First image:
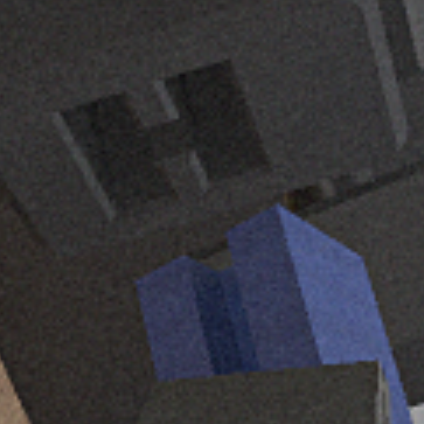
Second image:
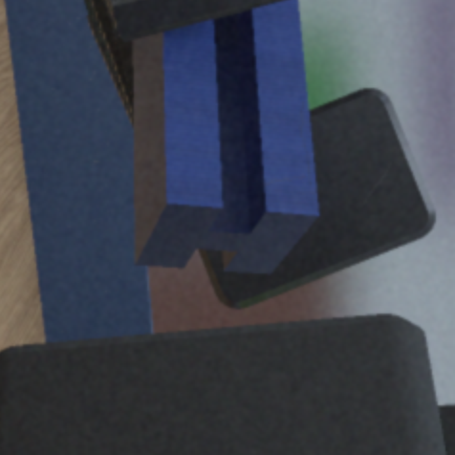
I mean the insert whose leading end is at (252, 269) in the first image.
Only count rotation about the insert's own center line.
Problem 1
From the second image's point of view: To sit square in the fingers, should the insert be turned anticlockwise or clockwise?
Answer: Anticlockwise

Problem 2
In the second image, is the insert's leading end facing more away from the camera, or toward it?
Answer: Toward
